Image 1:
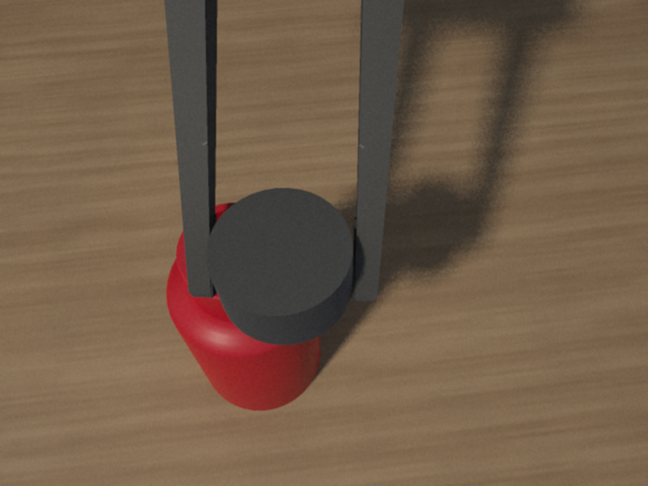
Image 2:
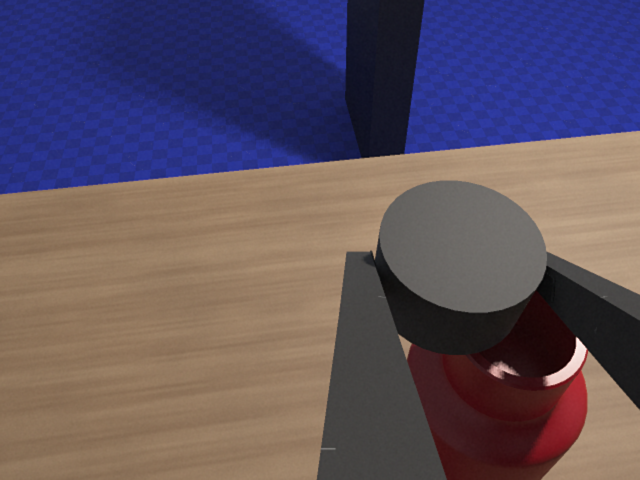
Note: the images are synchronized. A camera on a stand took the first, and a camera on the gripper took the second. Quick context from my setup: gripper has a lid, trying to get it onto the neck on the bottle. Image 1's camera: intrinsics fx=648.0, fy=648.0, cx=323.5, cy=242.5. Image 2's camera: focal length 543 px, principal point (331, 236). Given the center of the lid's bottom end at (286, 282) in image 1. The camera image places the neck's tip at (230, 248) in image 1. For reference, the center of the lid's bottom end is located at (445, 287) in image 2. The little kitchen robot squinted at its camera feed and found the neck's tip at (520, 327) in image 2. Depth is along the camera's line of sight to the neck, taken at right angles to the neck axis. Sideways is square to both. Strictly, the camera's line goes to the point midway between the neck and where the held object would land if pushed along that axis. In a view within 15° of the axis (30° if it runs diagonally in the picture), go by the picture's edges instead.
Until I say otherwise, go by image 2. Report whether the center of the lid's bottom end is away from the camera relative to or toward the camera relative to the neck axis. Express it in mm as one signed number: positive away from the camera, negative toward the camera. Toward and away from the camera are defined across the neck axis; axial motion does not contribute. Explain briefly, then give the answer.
Image 2: leading end at (445, 287), neck at (520, 327)
Image 1: leading end at (286, 282), neck at (230, 248)
Let g be the gap along the axis, d the offset away from image 2's camera, and s the offset to the right in image 2
s ≈ -21.5 mm
In image 2 it looks 0.5 mm out along the axis: 0.59 g + 0.8 d + 0.1 s = 0.5
In image 1 it looks -14.7 mm out along the axis: 0.47 g - 0.6 d + 0.65 s = -14.7
Solving: g = 1.4 mm, d = 2.3 mm
Final answer: +2.3
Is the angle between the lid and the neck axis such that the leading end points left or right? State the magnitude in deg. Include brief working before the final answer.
Leading end at (445, 287)
20 mm back along its center line: (461, 243)
If it were straight, that would be at (458, 240)
The difference has a component of 4.1 px right
At about 4.18 px/mm, that's 4.1 / 4.18 = 1.0 mm
Its back end leans asin(1.0 / 20) = 3° that way, so its leading end points left
Final answer: left, 3°
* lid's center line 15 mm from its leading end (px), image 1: (281, 259)
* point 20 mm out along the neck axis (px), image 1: (220, 217)
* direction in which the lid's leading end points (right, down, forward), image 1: [0.04, 0.50, 0.87]
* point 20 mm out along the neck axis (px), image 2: (543, 282)
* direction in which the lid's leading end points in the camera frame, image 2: [-0.03, 0.62, 0.79]
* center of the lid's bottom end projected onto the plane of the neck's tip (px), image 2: (444, 290)
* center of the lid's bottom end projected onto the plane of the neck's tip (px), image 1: (286, 284)
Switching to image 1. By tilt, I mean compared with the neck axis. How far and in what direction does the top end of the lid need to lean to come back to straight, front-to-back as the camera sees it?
3° toward the camera
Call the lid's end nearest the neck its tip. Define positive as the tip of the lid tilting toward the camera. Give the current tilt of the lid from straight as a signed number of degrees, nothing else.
3
